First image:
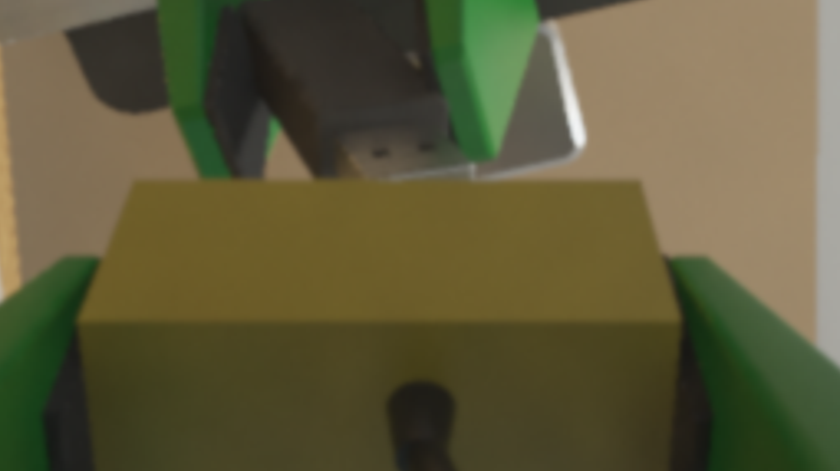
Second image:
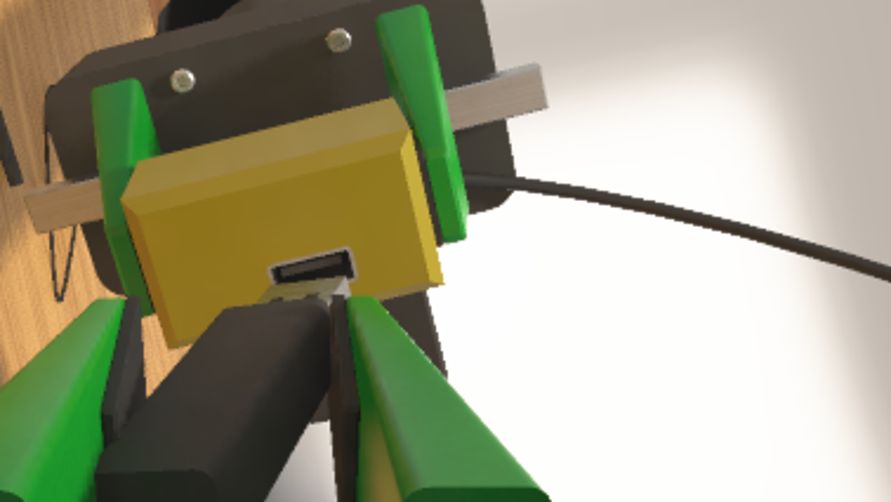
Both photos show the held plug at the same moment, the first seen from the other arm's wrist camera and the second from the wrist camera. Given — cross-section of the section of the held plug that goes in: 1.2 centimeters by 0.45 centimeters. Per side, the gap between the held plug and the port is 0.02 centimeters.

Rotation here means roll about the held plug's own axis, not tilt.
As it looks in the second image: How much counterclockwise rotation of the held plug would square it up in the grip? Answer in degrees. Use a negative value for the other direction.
-17
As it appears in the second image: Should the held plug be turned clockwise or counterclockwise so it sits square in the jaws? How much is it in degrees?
Clockwise, 17 degrees
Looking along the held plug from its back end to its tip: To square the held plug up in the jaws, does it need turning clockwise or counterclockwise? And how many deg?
Clockwise, 17 degrees
